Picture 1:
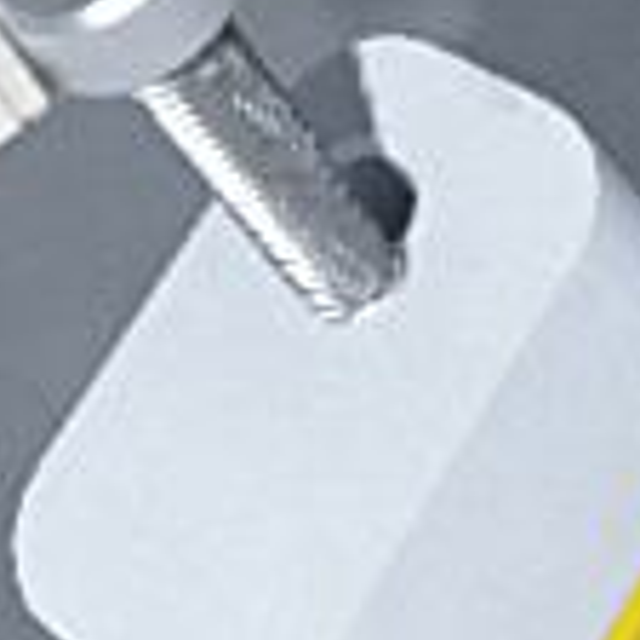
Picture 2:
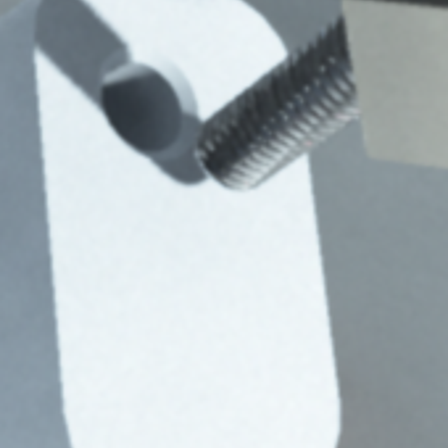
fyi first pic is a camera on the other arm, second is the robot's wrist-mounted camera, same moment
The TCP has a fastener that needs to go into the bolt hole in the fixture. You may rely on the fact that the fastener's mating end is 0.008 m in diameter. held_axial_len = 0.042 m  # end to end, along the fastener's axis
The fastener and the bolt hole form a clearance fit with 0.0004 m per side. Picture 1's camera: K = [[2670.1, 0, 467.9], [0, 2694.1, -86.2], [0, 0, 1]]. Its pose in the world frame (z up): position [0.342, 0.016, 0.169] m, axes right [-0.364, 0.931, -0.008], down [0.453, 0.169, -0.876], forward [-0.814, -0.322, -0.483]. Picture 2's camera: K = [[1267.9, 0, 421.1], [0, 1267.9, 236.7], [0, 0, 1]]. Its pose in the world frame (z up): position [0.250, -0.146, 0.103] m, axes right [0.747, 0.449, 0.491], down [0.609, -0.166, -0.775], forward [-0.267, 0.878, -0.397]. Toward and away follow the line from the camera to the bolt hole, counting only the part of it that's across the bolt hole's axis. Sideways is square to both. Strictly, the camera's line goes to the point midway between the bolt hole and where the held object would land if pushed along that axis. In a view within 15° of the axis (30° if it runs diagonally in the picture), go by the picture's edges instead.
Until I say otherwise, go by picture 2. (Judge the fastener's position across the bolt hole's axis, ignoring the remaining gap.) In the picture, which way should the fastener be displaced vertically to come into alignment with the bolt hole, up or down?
Up
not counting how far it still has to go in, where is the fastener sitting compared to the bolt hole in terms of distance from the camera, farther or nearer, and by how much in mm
farther, 2.4 mm
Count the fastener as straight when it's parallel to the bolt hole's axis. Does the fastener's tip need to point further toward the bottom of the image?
No
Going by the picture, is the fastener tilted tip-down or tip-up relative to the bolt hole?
tip-down
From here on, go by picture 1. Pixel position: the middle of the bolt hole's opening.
[356, 202]
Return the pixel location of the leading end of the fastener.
[351, 279]
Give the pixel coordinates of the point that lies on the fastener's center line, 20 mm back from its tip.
[235, 126]
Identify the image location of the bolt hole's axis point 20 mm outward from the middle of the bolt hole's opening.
[229, 83]
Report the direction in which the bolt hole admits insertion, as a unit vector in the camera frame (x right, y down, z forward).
[0.40, 0.49, 0.77]
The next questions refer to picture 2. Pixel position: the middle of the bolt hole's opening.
[149, 102]
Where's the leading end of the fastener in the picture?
[228, 155]
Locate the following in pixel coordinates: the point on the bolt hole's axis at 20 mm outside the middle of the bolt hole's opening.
[290, 24]
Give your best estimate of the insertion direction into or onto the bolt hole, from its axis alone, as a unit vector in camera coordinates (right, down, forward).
[-0.71, 0.25, 0.65]
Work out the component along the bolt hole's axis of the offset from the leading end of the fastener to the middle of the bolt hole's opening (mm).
3.4
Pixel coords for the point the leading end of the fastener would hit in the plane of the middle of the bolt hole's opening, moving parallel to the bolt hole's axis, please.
[206, 166]
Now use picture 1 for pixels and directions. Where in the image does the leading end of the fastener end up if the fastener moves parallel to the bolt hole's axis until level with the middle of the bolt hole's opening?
[371, 297]
